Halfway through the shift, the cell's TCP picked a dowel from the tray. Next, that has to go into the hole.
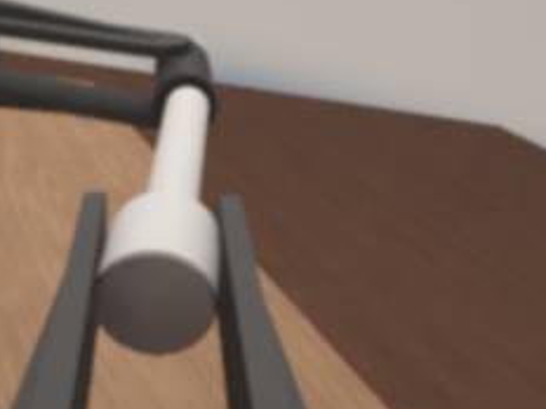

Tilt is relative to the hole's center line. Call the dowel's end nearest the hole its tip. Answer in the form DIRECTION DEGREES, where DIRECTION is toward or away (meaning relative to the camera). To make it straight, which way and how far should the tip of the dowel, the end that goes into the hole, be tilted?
away 3

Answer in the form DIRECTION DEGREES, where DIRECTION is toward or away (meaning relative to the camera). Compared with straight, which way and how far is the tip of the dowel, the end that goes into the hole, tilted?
toward 3

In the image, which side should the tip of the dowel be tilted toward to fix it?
Left

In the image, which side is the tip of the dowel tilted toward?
Right

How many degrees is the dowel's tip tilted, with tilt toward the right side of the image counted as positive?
5°

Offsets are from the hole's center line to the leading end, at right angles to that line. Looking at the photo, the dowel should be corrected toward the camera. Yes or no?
No
